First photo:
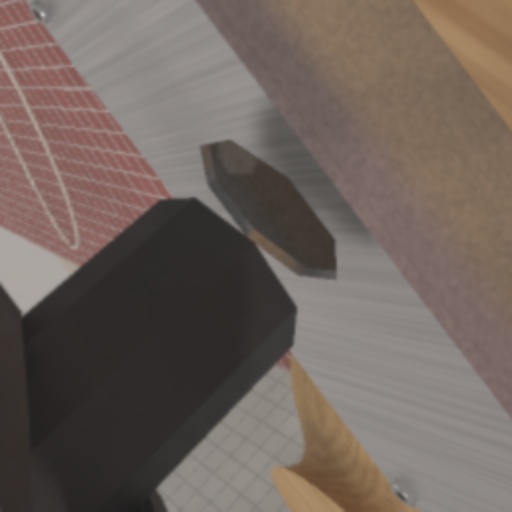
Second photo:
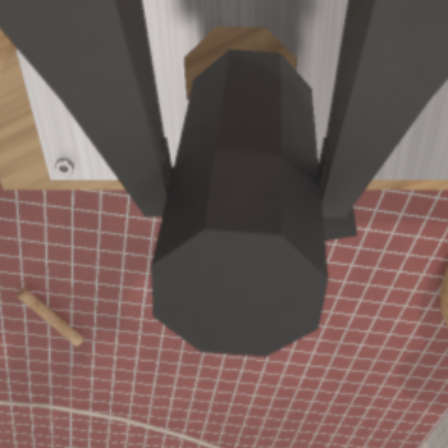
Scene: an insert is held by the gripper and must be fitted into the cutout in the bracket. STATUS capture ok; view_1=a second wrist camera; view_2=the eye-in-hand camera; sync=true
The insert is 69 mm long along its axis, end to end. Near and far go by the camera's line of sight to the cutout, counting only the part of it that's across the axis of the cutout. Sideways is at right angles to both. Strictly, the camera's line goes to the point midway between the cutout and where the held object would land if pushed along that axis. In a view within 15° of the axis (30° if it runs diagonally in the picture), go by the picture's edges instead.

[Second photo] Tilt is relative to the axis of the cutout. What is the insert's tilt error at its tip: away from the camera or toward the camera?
The tip is off by 4° away from the camera.
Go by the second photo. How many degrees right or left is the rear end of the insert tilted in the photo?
2° left.
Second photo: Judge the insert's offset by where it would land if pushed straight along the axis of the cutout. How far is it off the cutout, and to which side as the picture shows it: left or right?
3 mm to the right
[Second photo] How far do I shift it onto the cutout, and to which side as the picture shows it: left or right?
3 mm to the left
